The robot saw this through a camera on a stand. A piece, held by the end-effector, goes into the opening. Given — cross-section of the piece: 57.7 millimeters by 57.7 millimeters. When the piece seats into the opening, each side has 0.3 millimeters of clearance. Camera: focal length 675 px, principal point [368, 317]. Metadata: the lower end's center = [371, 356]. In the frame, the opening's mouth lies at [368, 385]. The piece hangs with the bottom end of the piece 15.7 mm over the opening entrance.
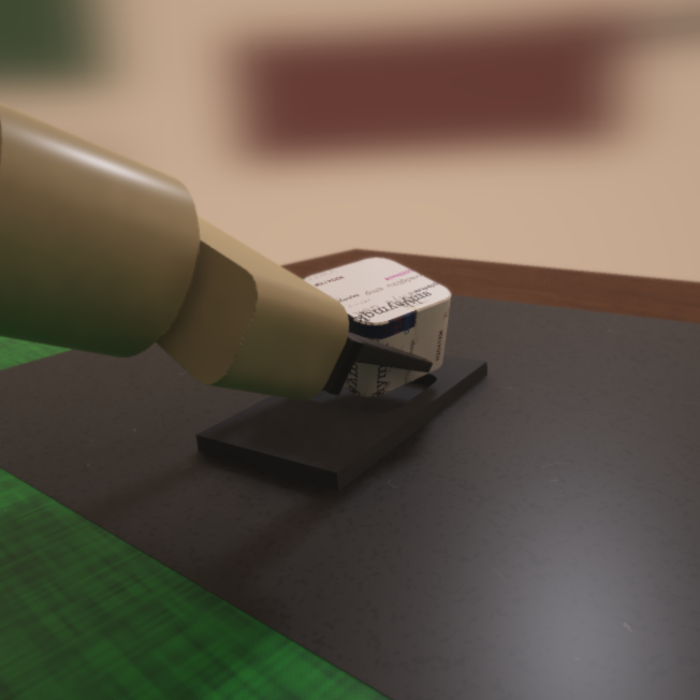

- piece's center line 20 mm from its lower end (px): [373, 322]
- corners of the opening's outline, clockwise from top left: [288, 396], [353, 361], [444, 375], [386, 416]
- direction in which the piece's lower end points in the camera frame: [-0.05, 0.88, 0.48]
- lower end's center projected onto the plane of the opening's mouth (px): [373, 385]
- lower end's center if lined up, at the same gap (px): [366, 356]
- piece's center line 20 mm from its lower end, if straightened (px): [369, 319]
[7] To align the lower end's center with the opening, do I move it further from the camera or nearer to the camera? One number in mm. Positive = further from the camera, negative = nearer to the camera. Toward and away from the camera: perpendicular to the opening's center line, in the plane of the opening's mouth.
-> 0.6
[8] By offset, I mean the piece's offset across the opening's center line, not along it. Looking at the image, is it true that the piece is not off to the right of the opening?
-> No
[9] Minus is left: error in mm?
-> 2.4 mm
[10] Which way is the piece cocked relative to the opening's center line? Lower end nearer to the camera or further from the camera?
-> further
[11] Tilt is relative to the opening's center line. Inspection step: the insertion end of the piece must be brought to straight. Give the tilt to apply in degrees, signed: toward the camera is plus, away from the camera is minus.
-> 14°
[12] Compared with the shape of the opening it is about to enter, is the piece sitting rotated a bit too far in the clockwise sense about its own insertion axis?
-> Yes
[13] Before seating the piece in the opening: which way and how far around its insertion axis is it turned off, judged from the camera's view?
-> clockwise 16°
